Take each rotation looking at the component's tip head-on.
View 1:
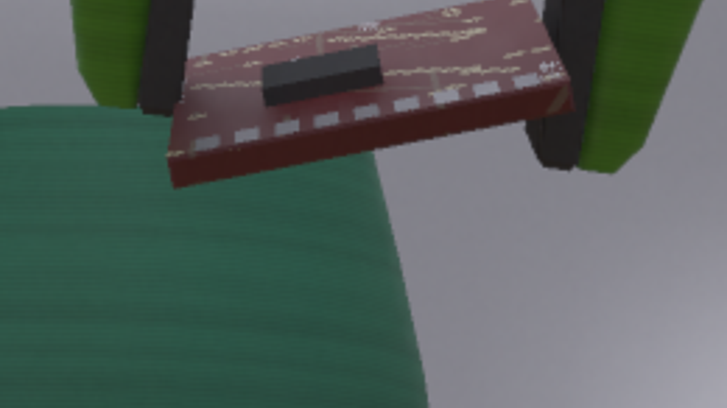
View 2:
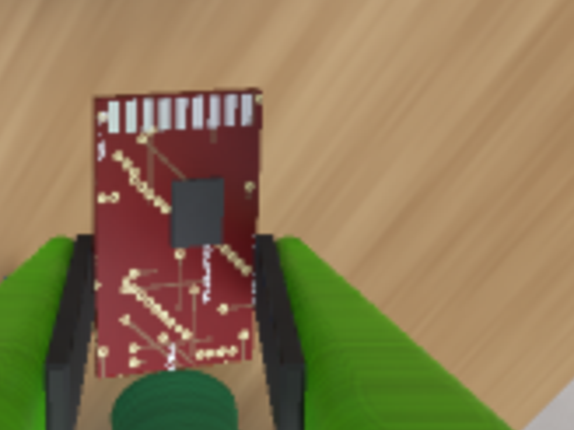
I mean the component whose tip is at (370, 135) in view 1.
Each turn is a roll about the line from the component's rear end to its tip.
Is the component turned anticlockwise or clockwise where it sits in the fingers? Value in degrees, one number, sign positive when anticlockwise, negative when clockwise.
+19

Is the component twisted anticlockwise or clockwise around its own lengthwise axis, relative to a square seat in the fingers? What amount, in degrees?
19° anticlockwise
